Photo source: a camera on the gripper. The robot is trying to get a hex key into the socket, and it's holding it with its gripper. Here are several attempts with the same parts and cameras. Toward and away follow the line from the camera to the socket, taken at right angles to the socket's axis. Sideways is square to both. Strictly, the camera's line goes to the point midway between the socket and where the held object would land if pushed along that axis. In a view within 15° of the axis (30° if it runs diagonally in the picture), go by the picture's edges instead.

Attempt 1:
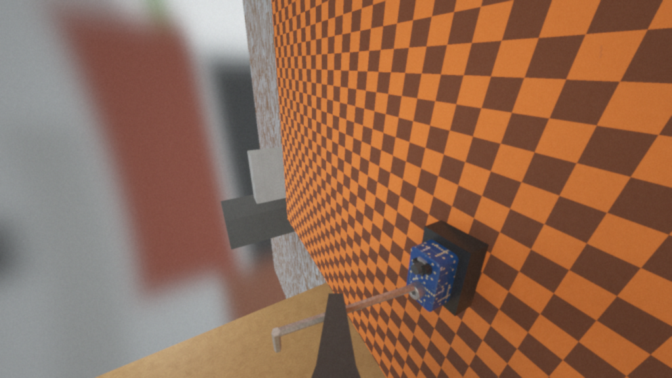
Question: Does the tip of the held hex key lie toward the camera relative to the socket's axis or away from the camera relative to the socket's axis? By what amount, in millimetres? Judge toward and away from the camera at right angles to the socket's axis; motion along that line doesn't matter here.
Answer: Toward, 3.3 mm
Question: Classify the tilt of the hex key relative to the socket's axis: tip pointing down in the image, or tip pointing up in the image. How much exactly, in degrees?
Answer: Down, 7°
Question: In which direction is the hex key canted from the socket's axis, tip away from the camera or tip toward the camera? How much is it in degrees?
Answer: Toward, 4°
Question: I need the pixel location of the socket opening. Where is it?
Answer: (412, 292)
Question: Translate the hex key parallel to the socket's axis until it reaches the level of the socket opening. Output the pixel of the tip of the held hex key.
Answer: (413, 287)

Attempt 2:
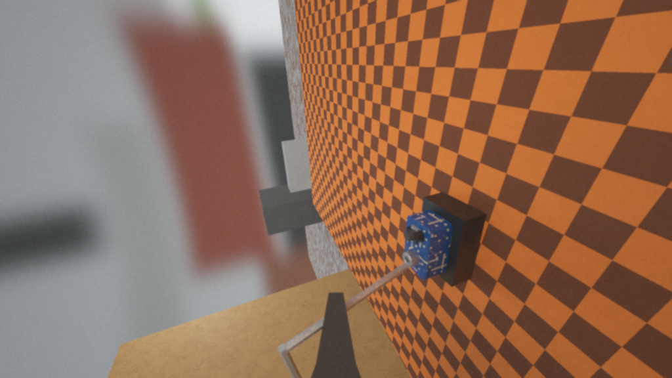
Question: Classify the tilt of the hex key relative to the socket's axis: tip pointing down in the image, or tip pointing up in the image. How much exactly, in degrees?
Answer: Up, 12°
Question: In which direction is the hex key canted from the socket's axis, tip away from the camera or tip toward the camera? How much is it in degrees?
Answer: Away, 1°
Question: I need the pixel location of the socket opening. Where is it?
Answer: (406, 259)
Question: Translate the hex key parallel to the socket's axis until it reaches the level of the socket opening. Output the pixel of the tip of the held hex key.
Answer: (408, 265)

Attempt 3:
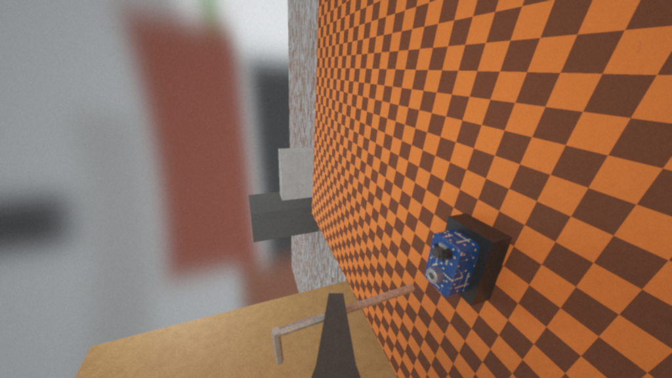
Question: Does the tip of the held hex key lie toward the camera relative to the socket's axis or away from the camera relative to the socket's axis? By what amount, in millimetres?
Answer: Toward, 0.8 mm
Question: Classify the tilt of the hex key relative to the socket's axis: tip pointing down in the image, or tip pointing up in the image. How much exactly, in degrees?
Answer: Up, 1°
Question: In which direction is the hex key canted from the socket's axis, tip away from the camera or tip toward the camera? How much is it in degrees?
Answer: Toward, 2°
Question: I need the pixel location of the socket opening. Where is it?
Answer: (431, 276)
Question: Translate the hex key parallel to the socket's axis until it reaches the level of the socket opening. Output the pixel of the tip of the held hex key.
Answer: (434, 281)

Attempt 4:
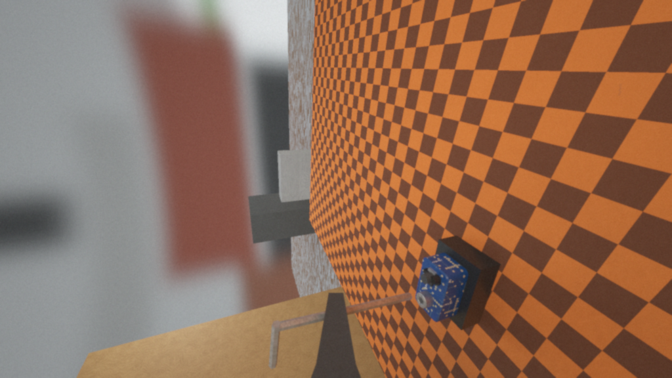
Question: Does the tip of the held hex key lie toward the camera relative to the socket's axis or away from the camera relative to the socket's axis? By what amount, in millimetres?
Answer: Toward, 5.4 mm
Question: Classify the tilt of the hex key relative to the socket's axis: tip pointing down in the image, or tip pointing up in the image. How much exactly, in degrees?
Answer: Down, 3°
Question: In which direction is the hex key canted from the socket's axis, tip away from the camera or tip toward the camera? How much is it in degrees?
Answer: Away, 5°
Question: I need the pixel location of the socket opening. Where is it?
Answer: (420, 300)
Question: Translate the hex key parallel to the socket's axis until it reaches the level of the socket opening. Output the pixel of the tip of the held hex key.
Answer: (422, 292)

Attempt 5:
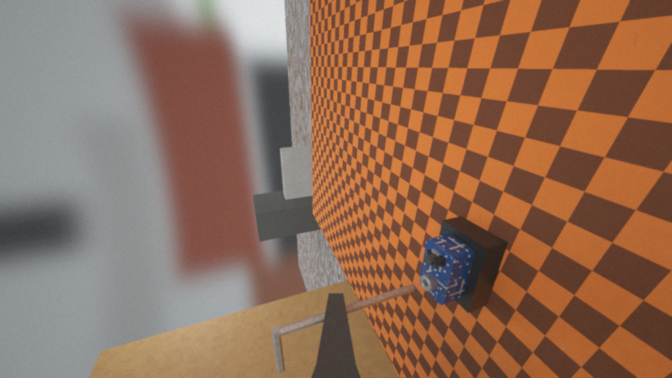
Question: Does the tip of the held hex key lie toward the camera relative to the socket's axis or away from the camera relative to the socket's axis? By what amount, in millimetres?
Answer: 0.0 mm
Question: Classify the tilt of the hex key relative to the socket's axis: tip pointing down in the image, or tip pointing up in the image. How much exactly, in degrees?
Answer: 0°
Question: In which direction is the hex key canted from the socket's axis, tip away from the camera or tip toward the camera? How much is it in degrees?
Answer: 0°
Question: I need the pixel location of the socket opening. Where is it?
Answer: (424, 283)
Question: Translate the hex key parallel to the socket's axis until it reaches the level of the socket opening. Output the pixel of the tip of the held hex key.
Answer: (424, 283)

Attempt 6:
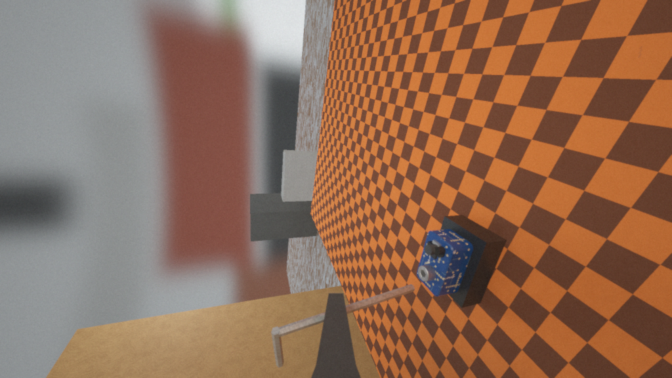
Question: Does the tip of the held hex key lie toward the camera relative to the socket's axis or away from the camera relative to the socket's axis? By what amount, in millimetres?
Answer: Toward, 0.6 mm
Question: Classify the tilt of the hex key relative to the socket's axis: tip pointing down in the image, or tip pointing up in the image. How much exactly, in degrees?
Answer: Up, 6°
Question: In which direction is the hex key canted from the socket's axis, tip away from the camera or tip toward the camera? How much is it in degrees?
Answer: Toward, 4°
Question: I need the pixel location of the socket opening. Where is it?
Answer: (422, 273)
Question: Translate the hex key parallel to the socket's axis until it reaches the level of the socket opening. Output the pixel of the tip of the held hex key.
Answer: (426, 284)

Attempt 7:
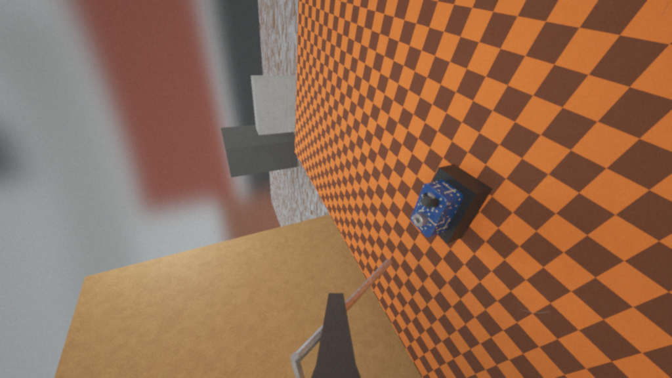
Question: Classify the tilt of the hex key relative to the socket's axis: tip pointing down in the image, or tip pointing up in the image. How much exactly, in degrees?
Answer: Up, 16°
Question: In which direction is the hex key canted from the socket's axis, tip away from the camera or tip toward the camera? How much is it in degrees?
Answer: Away, 15°
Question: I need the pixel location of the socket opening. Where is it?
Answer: (417, 220)
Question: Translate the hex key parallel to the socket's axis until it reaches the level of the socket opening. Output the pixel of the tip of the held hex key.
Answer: (421, 248)

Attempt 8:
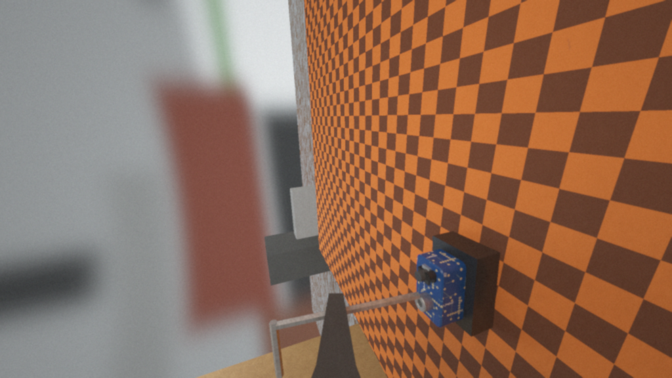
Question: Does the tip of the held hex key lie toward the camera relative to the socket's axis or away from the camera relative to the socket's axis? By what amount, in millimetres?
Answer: Toward, 3.4 mm
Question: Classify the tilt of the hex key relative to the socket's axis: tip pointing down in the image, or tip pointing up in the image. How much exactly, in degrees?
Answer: Down, 5°
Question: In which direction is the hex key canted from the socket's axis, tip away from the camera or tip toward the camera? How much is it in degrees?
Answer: Toward, 5°
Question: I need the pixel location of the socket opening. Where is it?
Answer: (419, 303)
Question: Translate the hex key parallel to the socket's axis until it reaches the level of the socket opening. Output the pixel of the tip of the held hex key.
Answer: (419, 294)
